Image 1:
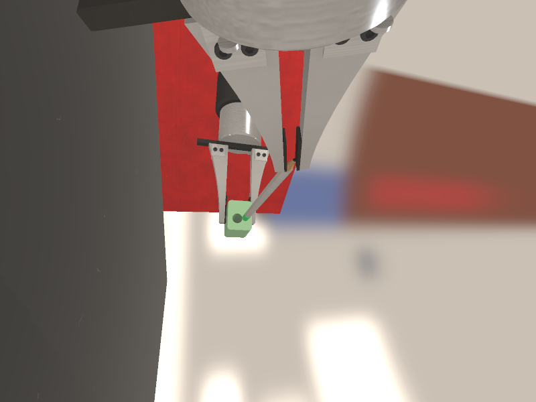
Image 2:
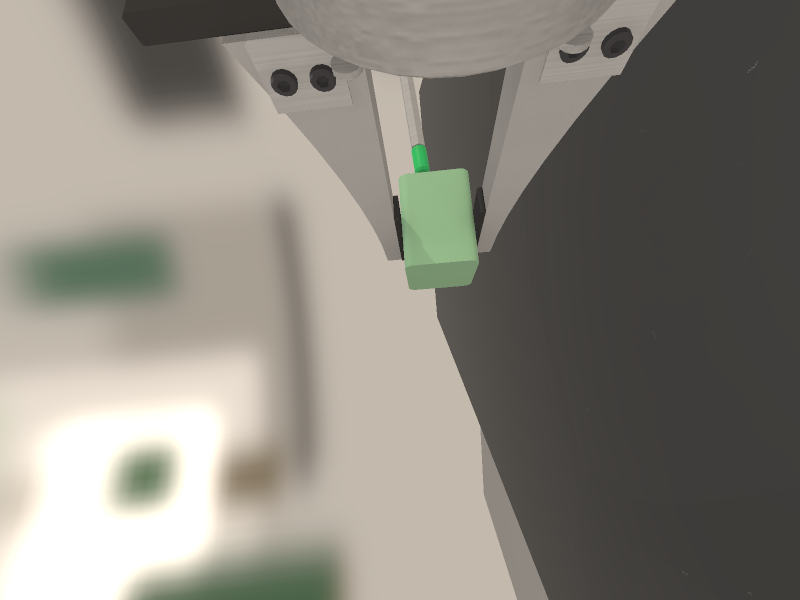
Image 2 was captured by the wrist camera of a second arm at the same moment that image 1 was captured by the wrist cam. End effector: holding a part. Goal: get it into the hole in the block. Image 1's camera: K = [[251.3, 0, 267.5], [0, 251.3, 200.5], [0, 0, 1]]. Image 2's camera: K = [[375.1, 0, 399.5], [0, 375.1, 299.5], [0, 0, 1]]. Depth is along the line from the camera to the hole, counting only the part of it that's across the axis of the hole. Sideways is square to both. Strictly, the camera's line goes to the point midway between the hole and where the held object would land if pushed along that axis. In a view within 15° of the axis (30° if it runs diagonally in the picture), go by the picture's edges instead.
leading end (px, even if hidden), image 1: (245, 218)
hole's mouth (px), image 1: (237, 218)
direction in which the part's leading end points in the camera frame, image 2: [0.14, 0.96, -0.24]
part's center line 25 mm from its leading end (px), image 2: (414, 128)
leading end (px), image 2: (422, 172)
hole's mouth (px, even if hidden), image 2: (439, 197)
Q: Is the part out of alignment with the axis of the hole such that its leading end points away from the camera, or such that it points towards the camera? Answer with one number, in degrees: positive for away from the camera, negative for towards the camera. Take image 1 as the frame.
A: -2
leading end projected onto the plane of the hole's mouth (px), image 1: (242, 222)
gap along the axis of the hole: 16 mm
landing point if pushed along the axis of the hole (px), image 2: (425, 203)
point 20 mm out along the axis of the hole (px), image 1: (239, 213)
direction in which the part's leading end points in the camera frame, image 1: [-0.32, 0.34, 0.88]
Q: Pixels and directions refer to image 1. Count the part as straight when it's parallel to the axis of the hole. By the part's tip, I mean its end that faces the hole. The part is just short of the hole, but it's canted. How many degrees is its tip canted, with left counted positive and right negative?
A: +4°
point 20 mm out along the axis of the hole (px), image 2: (435, 158)
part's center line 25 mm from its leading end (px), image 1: (251, 211)
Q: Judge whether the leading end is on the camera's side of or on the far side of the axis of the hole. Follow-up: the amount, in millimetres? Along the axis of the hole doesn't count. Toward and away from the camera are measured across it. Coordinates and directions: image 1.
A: 1 mm to the camera's side
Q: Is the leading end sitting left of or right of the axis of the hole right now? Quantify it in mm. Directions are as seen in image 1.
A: 8 mm right
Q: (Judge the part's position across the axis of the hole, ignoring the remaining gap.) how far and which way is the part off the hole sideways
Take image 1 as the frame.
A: 8 mm right
